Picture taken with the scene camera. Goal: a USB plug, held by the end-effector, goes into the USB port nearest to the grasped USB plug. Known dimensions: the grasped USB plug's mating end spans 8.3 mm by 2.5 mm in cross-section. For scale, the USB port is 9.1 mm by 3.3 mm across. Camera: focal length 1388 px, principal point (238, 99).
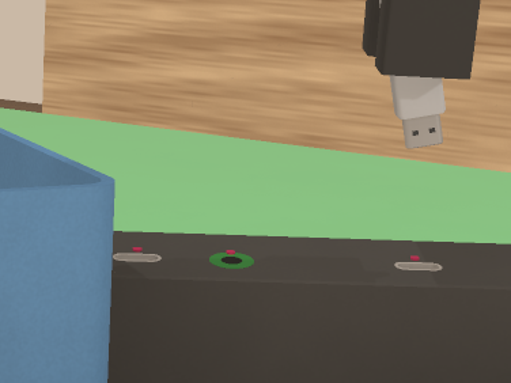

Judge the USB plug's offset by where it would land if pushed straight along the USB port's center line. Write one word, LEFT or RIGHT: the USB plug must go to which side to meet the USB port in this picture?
RIGHT

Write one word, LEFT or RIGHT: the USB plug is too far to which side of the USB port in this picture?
LEFT

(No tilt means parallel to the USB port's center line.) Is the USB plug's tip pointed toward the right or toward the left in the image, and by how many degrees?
Toward the right, 12°

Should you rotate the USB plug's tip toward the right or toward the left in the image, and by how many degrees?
Toward the left, 12°

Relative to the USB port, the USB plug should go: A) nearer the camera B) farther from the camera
A

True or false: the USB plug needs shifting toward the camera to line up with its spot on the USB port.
True

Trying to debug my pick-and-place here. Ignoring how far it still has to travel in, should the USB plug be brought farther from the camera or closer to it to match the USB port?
Closer
